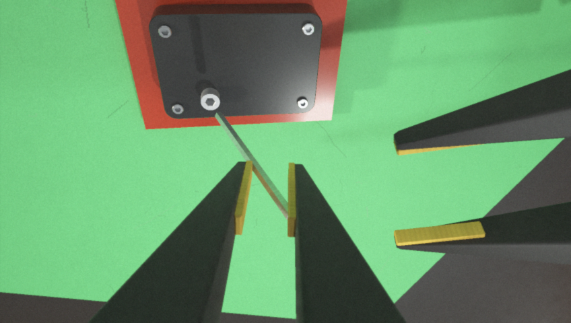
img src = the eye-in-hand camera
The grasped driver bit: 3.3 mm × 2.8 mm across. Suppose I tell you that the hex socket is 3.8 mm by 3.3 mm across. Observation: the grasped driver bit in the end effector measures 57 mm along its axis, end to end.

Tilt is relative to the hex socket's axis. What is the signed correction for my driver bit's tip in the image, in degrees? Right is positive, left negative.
19°
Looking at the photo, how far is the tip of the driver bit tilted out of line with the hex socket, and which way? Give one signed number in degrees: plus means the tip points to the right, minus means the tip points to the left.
-19°
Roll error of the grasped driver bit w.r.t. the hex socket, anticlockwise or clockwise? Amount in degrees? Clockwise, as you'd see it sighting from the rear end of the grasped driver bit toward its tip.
Hard to tell from this view: somewhere between 8° clockwise and 25° anticlockwise. I'd look again from closer, or from another side.
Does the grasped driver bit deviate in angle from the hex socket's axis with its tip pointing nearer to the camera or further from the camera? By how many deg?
2° further
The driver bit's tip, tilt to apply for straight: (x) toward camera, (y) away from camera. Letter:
x
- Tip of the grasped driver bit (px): (218, 115)
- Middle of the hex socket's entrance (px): (210, 102)
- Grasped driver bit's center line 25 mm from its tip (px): (245, 151)
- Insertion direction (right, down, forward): [-0.15, -0.63, 0.76]
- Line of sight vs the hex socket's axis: 31°
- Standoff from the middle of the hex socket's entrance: 9.7 mm
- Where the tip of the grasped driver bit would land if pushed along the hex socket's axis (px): (218, 101)
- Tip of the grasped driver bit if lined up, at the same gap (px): (210, 115)
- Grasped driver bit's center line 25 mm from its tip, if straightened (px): (219, 156)
